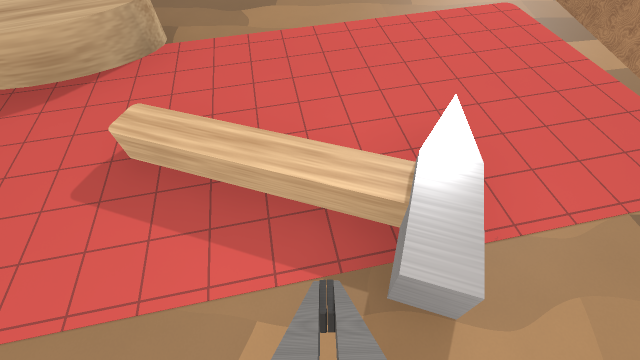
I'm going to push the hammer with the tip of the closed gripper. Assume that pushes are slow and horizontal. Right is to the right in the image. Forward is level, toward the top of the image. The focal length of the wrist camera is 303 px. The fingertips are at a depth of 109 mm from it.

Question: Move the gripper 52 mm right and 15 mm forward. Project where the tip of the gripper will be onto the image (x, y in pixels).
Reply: [460, 246]

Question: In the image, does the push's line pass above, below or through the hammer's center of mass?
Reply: Below it

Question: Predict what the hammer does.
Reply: It slides, and turns counterclockwise by about 30° (seen from above).
